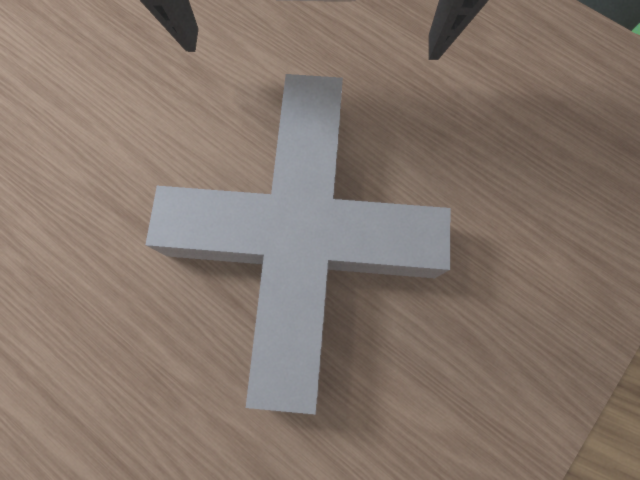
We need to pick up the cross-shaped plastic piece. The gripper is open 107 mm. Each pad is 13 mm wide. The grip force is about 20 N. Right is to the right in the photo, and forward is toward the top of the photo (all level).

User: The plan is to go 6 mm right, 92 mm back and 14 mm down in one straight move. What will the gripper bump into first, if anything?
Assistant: The cross-shaped plastic piece
